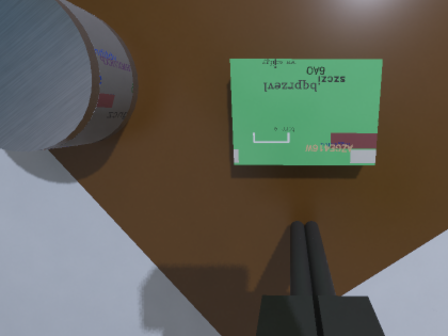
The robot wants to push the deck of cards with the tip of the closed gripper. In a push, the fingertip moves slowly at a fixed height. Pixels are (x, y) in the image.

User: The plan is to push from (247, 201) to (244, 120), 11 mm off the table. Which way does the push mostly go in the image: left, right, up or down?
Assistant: up

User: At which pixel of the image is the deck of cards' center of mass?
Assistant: (304, 114)

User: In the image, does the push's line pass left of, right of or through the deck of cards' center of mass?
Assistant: Left of it

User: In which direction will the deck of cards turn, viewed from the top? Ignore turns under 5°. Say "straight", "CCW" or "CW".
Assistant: CW
